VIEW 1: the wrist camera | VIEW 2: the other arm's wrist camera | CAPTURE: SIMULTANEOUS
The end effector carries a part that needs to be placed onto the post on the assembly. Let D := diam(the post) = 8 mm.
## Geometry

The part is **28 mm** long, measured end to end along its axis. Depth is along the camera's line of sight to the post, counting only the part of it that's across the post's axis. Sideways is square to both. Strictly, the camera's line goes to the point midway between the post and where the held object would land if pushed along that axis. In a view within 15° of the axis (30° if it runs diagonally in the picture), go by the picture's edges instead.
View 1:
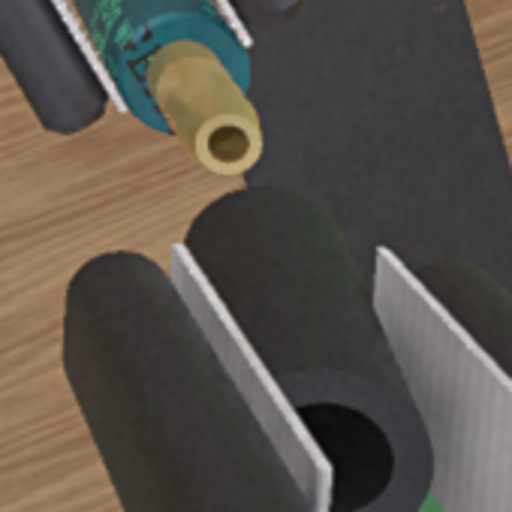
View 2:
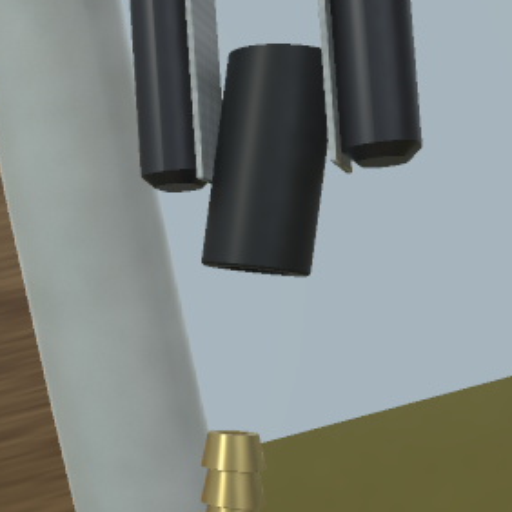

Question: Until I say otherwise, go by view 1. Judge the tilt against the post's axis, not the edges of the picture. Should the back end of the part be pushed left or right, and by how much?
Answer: Right, 7°
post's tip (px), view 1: (228, 144)
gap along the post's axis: 21.2 mm
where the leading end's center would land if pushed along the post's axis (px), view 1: (203, 157)
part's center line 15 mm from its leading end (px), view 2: (269, 156)
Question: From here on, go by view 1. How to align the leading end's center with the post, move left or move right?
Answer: right
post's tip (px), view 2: (233, 432)
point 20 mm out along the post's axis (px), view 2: (233, 279)
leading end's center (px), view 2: (254, 270)
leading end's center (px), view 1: (264, 258)
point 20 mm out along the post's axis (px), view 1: (288, 237)
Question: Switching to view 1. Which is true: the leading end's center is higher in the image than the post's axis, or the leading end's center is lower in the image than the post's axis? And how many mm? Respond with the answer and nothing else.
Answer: 1.4 mm lower
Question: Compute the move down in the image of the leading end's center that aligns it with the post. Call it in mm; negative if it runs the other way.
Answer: -1.4
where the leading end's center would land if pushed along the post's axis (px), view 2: (254, 433)
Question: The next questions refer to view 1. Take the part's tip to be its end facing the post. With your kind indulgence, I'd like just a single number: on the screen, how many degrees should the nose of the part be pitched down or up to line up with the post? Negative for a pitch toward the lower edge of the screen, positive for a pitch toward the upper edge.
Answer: -2°
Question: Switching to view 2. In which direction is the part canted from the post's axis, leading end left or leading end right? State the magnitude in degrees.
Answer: 7° left
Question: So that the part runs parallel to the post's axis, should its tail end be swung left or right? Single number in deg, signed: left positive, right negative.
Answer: 7
